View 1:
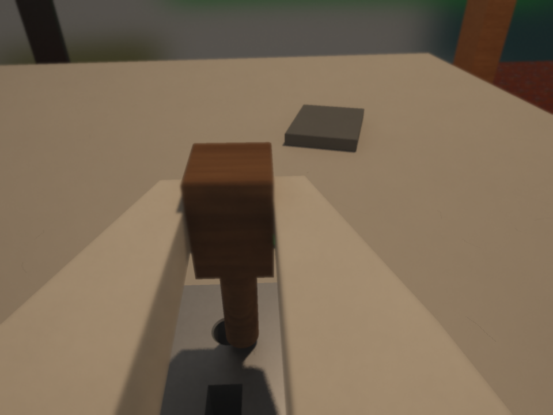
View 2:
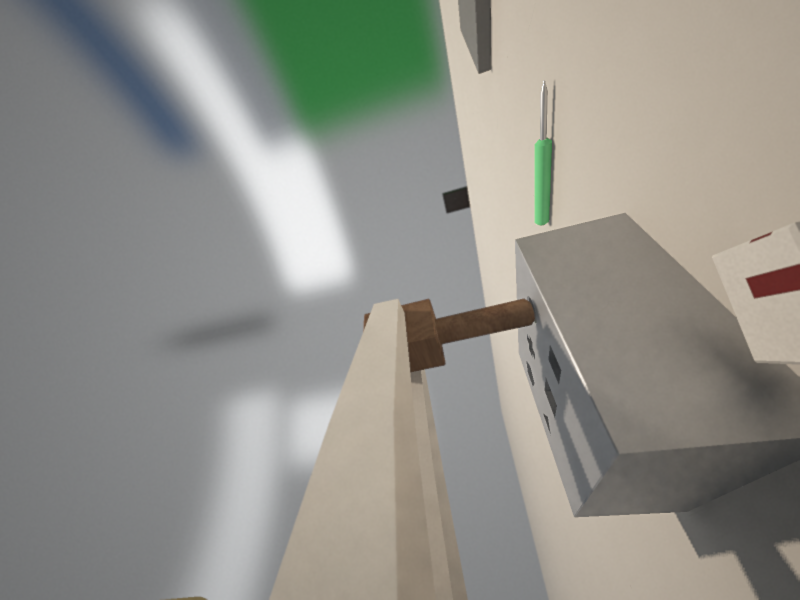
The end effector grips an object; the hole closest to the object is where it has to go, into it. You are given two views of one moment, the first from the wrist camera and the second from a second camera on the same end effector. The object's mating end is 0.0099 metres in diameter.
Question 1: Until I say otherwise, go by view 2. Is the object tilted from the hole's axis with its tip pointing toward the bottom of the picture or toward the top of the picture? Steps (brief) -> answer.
Tip at [530, 311]
30 mm back along its center line: [448, 329]
If it were straight, that would be at [447, 326]
The difference has a component of 2.6 px toward the bottom of the picture
At about 2.68 px/mm, that's 2.6 / 2.68 = 1.0 mm
Its rear end leans asin(1.0 / 30) = 2° that way, so its tip points toward the top of the picture
Answer: Up
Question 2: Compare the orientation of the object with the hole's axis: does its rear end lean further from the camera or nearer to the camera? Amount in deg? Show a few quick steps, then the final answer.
If it were straight, the object would be seen about 79° from end-on
It's seen about 77° from end-on
Its rear end leans 79 - 77 = 2° nearer to the camera, so its tip points further from the camera
Answer: 2 degrees nearer
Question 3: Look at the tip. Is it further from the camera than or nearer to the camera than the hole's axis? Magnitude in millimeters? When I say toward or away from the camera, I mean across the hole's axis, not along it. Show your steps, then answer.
View 2: tip at [530, 311], hole at [531, 310]
View 1: tip at [242, 336], hole at [229, 330]
Let g be the gap along the axis, d the offset away from view 2's camera, and s the offset downward in view 2
s ≈ 0.1 mm
In view 2 it looks 0.2 mm out along the axis: 0.98 g + 0.19 d = 0.2
In view 1 it looks 3.8 mm across the axis (right is positive): -0.68 d - 0.73 s = 3.8
Solving: g = 1.3 mm, d = -5.7 mm
Answer: 5.7 mm nearer
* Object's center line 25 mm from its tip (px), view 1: [238, 278]
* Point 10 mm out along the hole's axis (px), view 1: [227, 308]
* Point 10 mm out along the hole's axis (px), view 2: [504, 315]
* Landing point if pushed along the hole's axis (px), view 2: [534, 310]
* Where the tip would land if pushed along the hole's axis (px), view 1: [242, 339]
